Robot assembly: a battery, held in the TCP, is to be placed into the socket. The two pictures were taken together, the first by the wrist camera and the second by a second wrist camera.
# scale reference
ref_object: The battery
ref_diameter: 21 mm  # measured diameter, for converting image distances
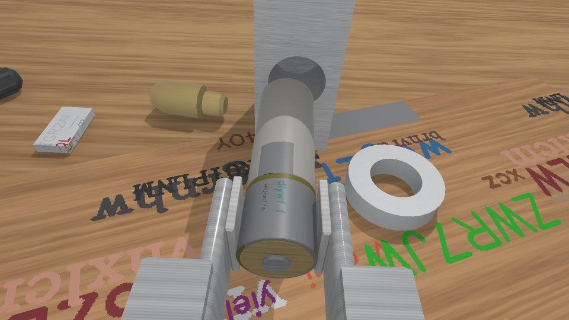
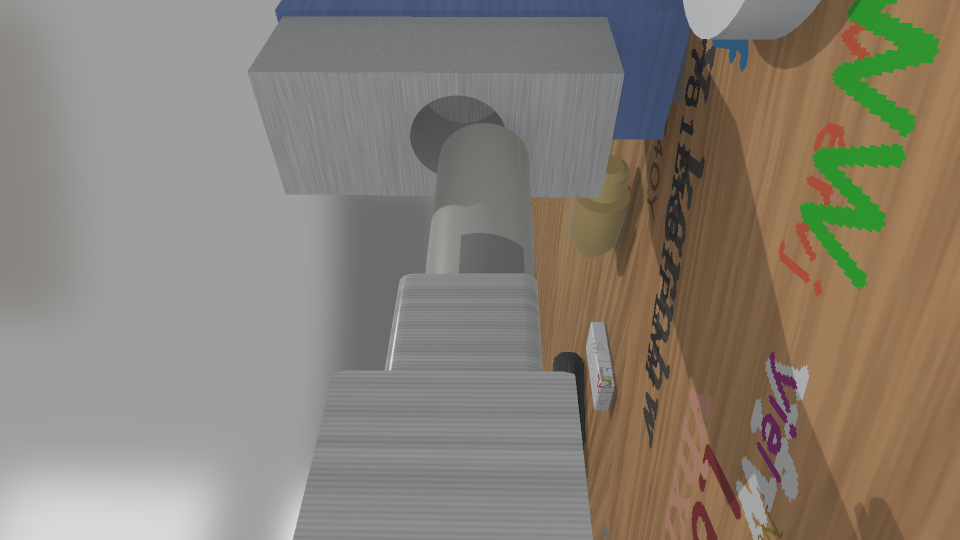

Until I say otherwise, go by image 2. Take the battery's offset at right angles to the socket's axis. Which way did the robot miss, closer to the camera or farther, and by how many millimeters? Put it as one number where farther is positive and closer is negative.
+3.0 mm

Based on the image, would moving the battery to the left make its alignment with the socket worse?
No
